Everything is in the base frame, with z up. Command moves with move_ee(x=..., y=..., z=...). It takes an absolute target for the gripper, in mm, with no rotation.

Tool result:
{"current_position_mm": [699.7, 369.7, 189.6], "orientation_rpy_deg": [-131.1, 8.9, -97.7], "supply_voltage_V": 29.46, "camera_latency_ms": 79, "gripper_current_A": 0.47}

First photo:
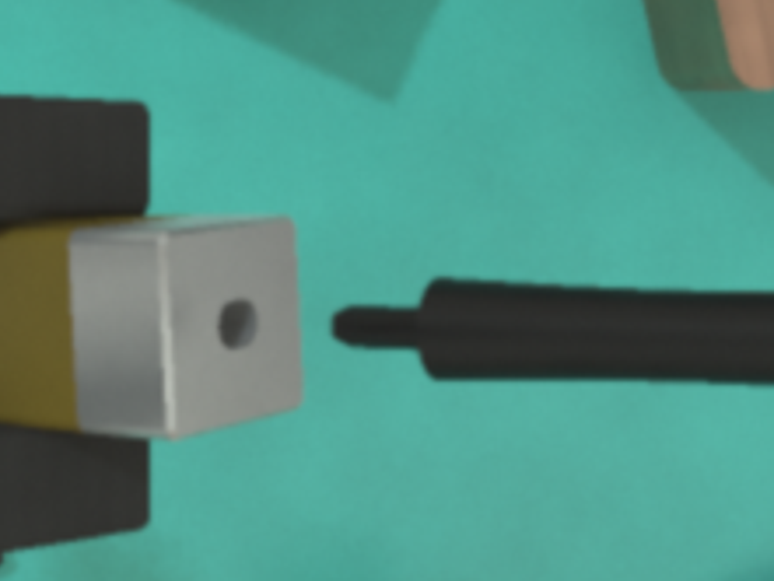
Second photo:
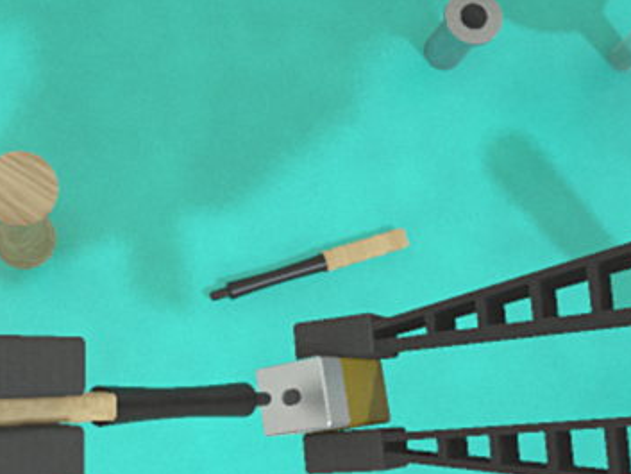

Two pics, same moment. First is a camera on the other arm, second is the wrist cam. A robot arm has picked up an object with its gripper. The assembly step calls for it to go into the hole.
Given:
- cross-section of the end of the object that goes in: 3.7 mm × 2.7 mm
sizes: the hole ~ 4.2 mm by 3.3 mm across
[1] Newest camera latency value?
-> 79 ms
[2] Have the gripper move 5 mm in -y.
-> move_ee(x=699.7, y=364.7, z=189.6)
